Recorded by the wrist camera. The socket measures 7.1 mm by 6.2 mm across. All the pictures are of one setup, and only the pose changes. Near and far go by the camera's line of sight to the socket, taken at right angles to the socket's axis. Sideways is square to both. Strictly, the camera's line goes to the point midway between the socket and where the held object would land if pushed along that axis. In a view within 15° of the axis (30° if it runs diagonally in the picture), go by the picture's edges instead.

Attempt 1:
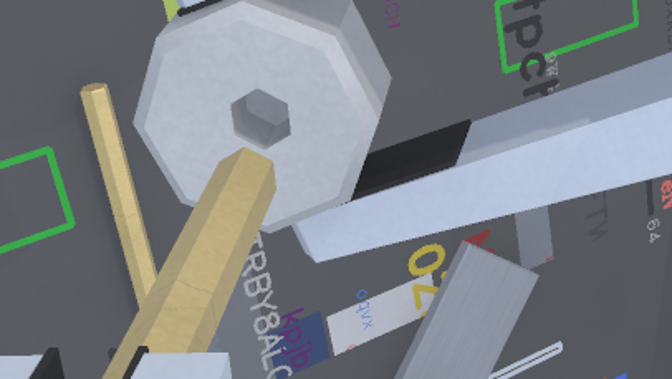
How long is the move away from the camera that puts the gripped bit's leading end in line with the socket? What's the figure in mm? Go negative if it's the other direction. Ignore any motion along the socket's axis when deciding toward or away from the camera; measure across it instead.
-2.0
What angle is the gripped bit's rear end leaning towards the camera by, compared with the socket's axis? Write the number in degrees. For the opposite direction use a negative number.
0
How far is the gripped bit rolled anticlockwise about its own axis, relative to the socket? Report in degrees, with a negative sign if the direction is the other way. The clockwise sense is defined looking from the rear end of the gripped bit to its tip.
0
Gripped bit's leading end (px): (248, 174)
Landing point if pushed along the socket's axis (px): (265, 140)
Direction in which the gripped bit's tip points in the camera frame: [-0.03, -0.48, 0.88]

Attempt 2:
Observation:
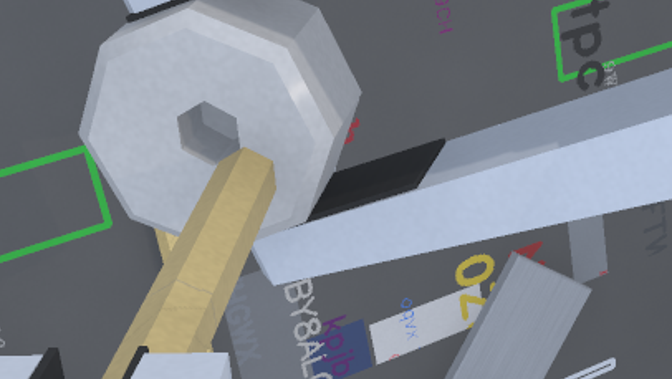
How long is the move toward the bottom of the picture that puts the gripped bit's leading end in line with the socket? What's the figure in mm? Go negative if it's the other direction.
-4.2
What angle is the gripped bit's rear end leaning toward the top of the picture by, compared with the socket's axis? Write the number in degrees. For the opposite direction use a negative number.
0
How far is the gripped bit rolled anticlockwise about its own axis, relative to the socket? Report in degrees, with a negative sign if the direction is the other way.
0
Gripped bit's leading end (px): (248, 174)
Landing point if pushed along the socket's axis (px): (249, 172)
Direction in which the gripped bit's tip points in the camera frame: [-0.03, -0.48, 0.88]

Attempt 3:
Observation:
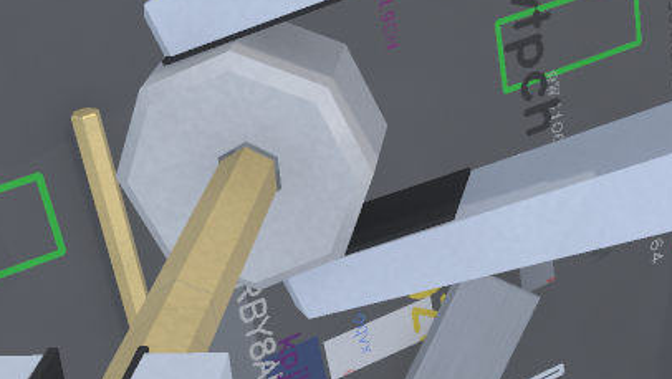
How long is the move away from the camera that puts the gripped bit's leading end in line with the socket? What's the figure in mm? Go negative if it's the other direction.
0.0
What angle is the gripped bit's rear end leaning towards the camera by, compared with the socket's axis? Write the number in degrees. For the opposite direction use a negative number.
0
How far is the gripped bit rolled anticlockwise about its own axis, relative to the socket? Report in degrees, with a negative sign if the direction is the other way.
0
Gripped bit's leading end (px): (249, 174)
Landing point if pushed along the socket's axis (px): (249, 173)
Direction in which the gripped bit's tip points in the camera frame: [-0.03, -0.48, 0.88]

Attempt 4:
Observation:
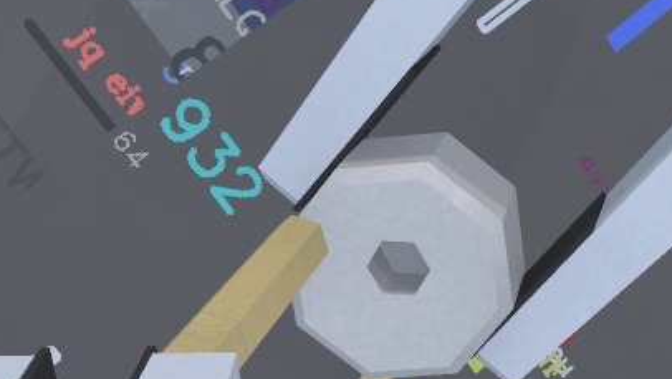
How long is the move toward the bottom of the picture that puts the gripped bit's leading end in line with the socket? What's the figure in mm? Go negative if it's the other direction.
4.8
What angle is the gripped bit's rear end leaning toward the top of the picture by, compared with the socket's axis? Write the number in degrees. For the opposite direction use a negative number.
0
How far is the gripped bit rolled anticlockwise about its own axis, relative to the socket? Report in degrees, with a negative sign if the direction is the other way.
-15
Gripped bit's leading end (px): (300, 242)
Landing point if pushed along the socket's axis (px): (314, 225)
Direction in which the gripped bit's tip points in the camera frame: [0.05, -0.35, 0.94]
